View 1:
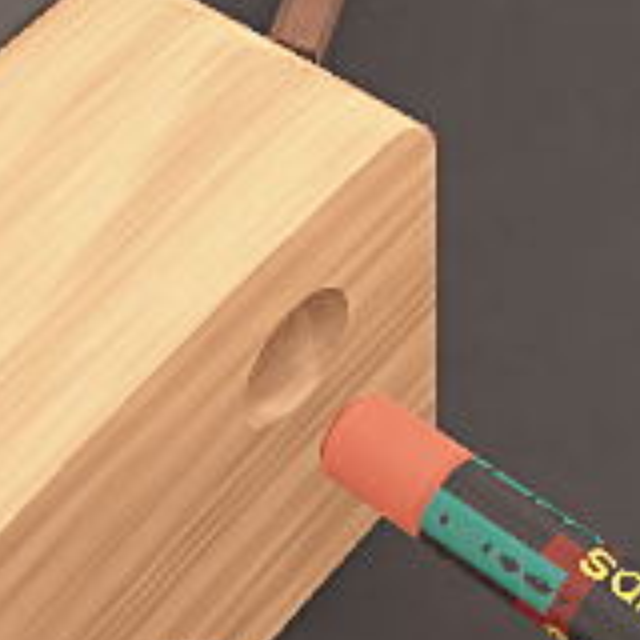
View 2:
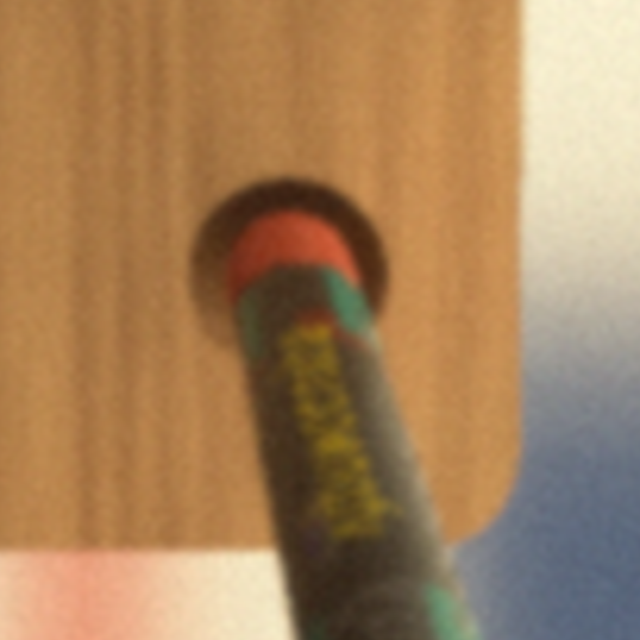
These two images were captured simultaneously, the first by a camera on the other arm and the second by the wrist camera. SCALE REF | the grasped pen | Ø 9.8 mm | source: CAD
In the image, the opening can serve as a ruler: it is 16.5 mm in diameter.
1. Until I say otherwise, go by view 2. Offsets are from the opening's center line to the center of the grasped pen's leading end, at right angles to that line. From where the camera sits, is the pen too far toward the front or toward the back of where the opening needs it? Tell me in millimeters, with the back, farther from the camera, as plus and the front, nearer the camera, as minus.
-3.4 mm
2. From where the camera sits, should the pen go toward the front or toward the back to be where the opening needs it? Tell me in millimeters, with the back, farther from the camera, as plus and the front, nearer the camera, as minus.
+3.4 mm
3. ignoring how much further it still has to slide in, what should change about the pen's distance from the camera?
make it farther
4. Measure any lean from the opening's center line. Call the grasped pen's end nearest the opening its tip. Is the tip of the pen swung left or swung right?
It's swung left.
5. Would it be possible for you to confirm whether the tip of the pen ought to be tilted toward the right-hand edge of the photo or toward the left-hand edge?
It ought to be tilted toward the right-hand edge.
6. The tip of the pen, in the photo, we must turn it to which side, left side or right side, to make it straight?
right
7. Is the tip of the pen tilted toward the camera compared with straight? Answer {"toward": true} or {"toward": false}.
{"toward": false}
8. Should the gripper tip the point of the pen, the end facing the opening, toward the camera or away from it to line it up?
Toward the camera
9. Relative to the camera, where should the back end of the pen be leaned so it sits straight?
Away from the camera
